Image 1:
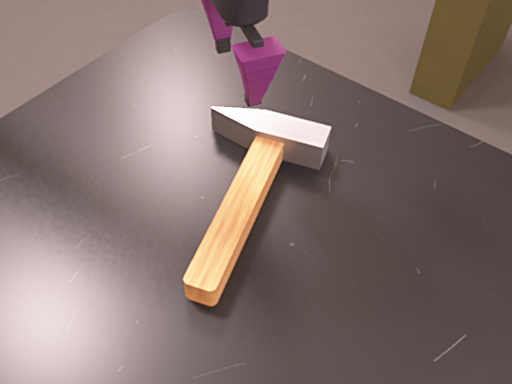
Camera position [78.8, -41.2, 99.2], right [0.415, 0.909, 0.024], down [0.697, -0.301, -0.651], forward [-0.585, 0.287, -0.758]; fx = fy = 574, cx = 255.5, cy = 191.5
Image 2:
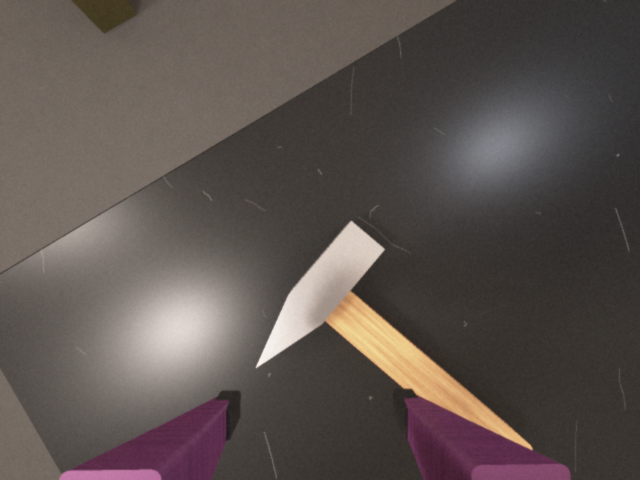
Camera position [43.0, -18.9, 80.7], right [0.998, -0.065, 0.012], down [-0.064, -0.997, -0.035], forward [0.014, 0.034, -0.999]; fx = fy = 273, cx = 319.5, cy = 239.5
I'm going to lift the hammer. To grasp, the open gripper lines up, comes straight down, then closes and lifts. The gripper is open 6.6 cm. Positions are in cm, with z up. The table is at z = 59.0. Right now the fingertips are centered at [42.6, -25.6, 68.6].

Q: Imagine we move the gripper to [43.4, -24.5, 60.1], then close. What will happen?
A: A finger hits the hammer on the way in.
